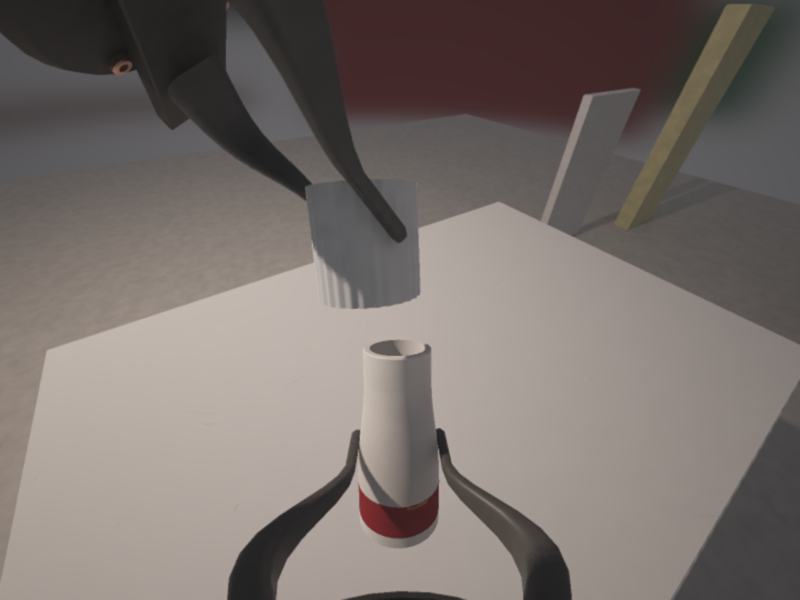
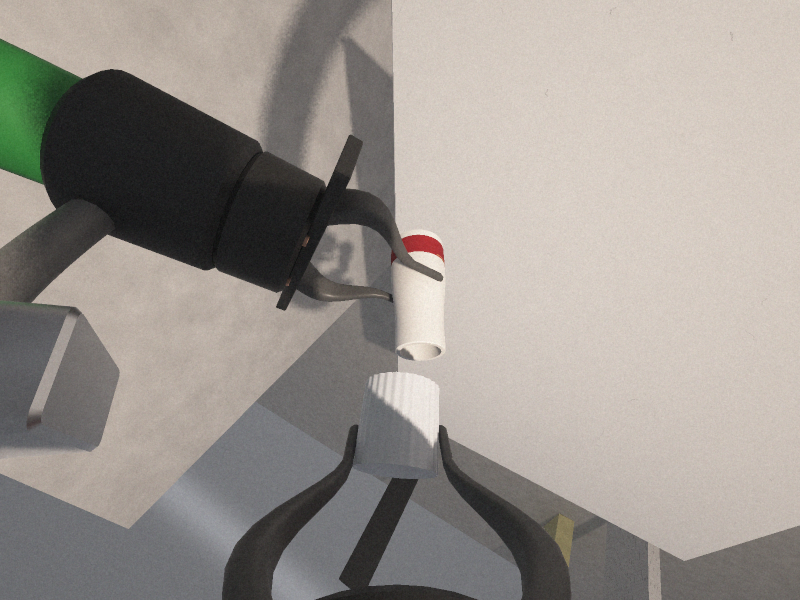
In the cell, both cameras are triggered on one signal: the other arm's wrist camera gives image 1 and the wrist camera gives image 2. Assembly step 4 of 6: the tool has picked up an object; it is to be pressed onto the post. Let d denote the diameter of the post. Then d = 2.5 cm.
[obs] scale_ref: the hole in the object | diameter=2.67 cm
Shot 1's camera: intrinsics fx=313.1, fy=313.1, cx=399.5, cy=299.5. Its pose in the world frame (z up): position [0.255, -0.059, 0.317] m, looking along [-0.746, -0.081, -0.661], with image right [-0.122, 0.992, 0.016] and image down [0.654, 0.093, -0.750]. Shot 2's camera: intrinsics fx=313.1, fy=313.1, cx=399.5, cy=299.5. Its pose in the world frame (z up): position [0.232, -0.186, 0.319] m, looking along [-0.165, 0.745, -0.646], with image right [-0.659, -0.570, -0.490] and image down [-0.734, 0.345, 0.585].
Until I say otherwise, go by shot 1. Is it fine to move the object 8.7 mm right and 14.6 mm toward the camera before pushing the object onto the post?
No. That move goes the wrong way. Tilt the object's rear end 2.8° right and 6.9° away from the camera, pivoting on its leading end. Shift the object 8.7 mm right and 14.6 mm away from the camera. Then slide it straight on.
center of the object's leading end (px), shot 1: (370, 294)
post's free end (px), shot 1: (397, 347)
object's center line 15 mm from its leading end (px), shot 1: (366, 245)
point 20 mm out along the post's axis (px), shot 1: (396, 292)
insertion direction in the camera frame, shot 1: [0.01, 0.99, 0.14]
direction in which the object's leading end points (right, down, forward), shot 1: [0.05, 0.96, 0.26]
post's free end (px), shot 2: (420, 352)
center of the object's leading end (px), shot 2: (402, 387)
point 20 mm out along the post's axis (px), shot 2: (421, 393)
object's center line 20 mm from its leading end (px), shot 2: (397, 437)
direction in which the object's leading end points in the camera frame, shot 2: [0.09, -0.80, 0.60]
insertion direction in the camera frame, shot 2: [0.00, -0.85, 0.52]
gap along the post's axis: 21.4 mm
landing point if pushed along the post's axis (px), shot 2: (402, 340)
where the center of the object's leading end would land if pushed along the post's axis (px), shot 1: (372, 361)
